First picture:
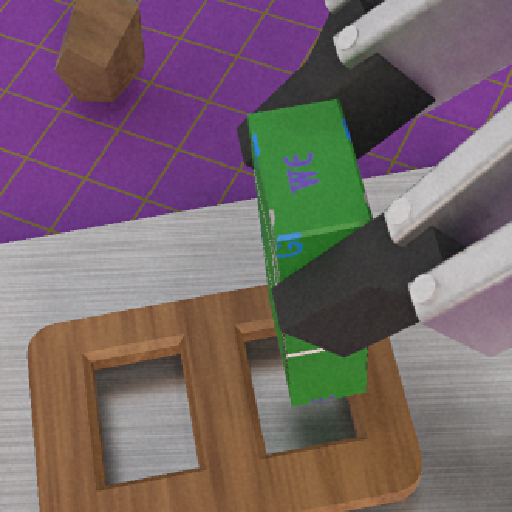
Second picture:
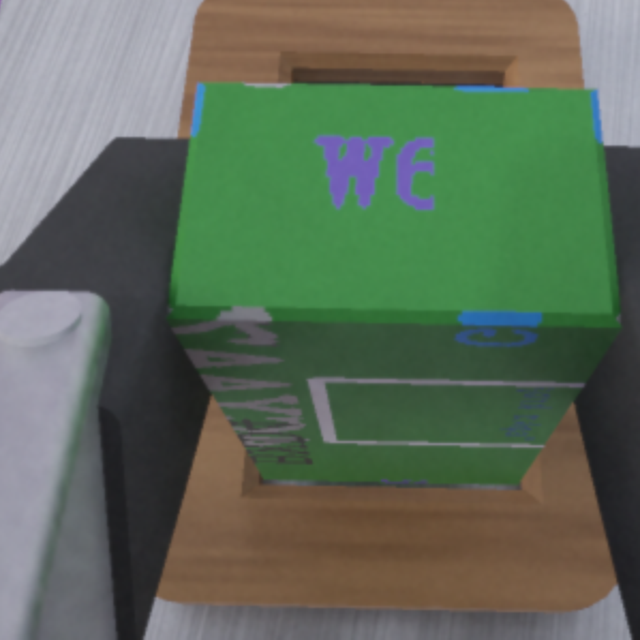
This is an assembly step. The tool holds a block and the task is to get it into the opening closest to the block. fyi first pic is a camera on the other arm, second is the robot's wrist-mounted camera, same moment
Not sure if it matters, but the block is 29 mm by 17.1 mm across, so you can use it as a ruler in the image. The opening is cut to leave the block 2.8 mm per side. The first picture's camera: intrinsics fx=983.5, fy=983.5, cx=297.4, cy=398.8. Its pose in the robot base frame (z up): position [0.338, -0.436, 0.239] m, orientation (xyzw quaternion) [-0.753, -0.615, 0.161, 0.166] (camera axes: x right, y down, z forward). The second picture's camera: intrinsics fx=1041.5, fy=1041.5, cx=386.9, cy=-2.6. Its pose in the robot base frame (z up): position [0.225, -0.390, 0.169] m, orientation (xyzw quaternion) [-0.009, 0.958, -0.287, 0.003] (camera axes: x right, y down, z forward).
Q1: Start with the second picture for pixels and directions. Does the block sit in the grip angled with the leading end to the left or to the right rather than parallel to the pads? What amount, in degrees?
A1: 0.0 degrees
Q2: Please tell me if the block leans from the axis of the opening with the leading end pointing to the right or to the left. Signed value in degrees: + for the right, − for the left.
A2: 0.0
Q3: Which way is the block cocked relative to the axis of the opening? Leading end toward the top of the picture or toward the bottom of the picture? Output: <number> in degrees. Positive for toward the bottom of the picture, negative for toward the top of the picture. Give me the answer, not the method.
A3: 0.0
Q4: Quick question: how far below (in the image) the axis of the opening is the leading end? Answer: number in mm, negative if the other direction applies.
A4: +4.8
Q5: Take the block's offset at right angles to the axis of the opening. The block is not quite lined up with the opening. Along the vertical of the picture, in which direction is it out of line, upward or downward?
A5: Downward
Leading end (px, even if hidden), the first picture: [316, 346]
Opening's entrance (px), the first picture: [298, 380]
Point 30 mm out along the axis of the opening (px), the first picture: [293, 316]
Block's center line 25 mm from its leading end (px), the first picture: [313, 288]
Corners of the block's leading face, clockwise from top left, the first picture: [272, 303], [336, 291], [362, 391], [294, 404]
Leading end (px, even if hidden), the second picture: [392, 404]
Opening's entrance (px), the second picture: [393, 392]
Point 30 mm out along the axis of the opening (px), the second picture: [394, 328]
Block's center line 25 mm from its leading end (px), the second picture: [393, 348]
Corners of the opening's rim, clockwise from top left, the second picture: [271, 305], [518, 310], [527, 487], [256, 482]
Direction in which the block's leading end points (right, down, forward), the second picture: [0.00, 0.55, 0.84]
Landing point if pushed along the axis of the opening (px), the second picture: [391, 430]
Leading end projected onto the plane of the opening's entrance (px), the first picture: [317, 376]
